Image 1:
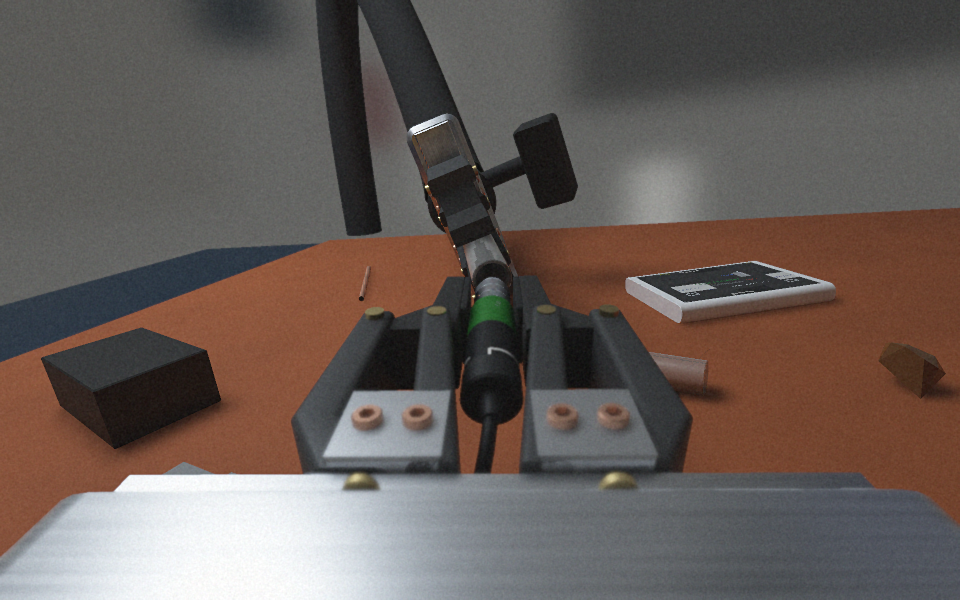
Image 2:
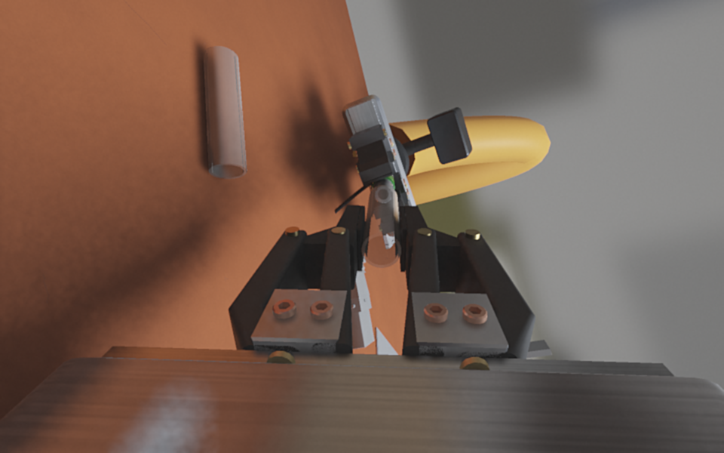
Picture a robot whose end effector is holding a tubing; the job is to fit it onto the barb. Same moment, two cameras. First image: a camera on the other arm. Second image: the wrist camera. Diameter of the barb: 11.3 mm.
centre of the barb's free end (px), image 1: (492, 289)
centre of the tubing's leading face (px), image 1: (492, 279)
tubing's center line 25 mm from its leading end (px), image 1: (484, 259)
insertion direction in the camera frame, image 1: [-0.01, 0.40, -0.92]
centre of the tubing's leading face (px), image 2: (383, 198)
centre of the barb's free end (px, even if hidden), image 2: (383, 194)
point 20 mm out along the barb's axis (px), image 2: (382, 202)
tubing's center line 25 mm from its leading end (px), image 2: (382, 218)
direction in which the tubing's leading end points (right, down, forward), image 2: [0.05, -0.41, 0.91]
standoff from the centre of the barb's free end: 9.5 mm
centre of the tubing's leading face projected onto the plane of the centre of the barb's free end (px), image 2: (383, 194)
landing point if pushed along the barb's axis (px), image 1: (492, 289)

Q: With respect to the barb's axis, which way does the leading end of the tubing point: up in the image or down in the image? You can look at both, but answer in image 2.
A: up

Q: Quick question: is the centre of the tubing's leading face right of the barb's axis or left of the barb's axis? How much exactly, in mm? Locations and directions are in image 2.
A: 0.0 mm
